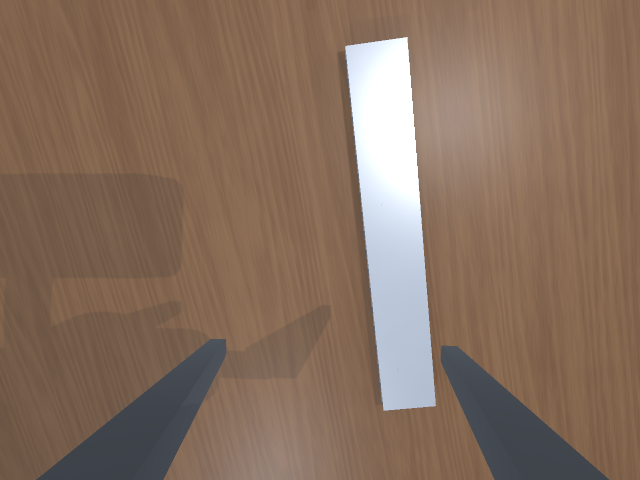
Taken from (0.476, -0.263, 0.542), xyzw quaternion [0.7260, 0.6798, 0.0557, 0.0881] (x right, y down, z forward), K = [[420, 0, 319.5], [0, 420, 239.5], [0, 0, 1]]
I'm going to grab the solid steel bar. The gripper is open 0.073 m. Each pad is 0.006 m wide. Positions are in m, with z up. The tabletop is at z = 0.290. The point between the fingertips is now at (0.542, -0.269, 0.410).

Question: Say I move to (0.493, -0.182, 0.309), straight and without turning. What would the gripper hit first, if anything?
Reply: Nothing

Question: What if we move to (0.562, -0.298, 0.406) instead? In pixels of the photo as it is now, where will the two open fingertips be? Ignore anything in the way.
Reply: (154, 397) and (355, 404)
